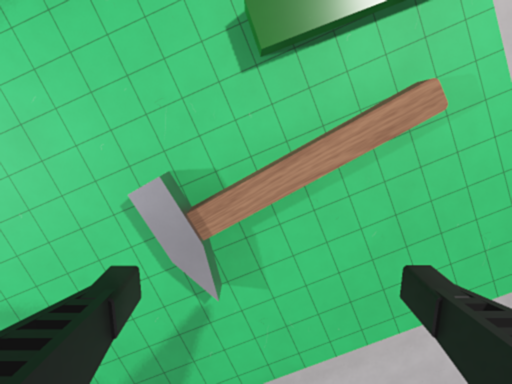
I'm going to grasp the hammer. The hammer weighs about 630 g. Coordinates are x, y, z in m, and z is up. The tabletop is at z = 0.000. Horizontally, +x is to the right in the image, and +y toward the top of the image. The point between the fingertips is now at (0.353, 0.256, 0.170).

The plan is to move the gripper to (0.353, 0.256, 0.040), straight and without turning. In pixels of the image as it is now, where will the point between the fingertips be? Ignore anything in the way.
(260, 192)

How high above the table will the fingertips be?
0.040 m

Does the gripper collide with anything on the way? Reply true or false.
false
